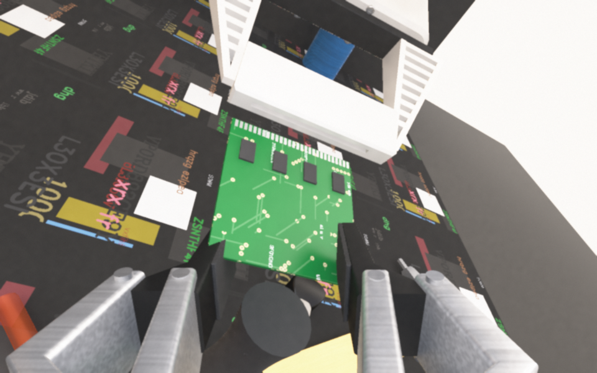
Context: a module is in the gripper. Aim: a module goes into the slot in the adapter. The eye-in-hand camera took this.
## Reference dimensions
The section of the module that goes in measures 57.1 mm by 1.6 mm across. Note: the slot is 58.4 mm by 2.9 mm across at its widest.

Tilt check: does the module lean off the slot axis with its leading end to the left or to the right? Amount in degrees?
left, 6°

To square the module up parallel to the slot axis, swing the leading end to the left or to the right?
right

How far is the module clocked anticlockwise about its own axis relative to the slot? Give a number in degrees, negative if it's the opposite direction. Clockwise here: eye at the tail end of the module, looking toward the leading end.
-3

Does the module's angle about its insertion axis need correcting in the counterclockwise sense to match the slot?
Yes.

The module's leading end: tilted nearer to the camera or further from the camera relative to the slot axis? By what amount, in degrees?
further, 8°

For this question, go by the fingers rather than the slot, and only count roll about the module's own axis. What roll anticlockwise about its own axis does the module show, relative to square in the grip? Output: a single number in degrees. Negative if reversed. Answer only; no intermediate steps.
-29

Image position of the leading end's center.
(294, 142)

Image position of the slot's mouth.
(312, 129)

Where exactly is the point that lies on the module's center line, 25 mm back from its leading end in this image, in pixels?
(291, 189)

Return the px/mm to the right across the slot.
2.2

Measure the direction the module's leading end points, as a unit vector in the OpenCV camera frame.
[0.03, -0.81, 0.58]

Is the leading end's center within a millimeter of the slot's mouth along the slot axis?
no

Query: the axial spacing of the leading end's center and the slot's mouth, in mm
9.1 mm
